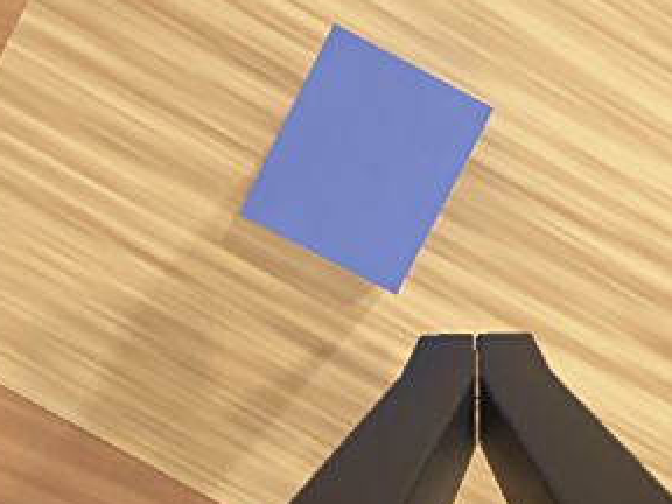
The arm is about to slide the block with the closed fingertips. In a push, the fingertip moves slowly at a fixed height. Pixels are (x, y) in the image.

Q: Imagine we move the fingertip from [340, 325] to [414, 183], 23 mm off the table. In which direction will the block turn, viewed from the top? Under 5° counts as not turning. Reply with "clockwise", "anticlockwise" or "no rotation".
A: anticlockwise

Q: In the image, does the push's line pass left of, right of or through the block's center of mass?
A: Right of it

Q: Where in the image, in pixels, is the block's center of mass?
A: [378, 157]
